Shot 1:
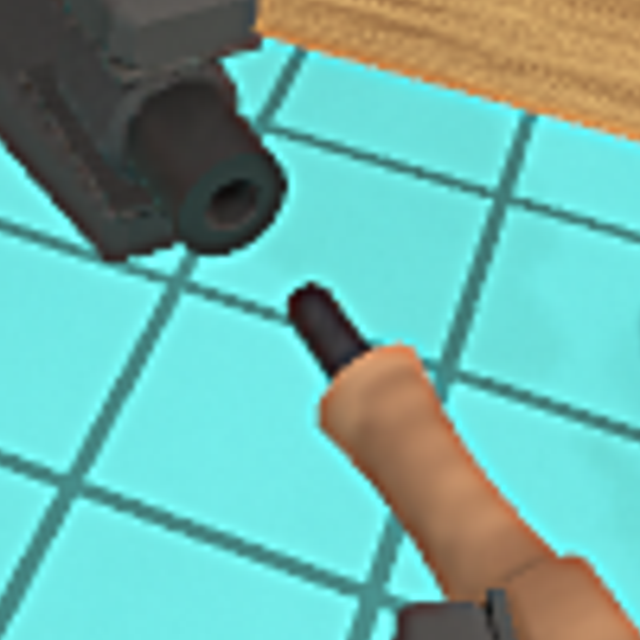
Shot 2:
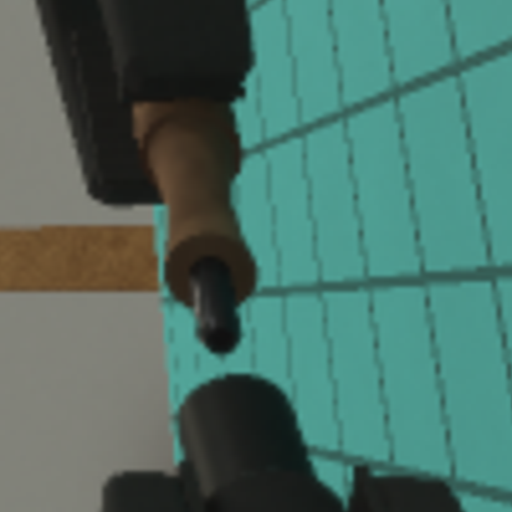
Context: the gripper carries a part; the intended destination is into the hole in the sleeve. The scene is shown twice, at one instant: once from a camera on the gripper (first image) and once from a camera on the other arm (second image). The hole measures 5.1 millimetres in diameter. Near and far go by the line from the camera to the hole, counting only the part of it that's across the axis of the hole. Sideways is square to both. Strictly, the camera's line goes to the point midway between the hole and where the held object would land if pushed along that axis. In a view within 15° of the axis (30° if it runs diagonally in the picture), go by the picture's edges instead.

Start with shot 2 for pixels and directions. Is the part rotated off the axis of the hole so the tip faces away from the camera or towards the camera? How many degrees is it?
5.1° towards

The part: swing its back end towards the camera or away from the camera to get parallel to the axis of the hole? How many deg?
5.1° towards

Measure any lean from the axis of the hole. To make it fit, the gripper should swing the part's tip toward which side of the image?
Right

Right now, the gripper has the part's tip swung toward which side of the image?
Left

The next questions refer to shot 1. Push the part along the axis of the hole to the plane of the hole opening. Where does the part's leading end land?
(242, 215)

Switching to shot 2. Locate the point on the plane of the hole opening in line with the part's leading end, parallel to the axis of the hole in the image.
(248, 430)

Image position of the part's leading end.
(221, 341)

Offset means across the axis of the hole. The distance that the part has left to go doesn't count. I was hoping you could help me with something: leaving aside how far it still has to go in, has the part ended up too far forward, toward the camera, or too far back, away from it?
back

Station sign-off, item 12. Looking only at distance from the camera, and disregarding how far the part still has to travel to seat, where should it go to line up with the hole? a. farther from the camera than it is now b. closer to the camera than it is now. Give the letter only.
b

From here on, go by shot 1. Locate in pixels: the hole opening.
(233, 205)

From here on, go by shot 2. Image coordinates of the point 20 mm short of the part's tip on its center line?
(200, 213)

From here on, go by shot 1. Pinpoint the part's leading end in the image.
(302, 296)

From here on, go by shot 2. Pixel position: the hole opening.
(234, 420)

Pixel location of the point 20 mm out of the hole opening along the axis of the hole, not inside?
(187, 266)

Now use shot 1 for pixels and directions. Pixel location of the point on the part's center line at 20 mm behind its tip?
(438, 492)

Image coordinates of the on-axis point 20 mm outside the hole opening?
(349, 363)

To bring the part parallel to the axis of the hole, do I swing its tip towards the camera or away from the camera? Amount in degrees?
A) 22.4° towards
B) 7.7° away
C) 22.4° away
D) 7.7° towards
B

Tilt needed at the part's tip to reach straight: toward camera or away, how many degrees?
Away, 7.7°

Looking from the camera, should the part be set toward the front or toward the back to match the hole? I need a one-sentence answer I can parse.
It should be set toward the front.
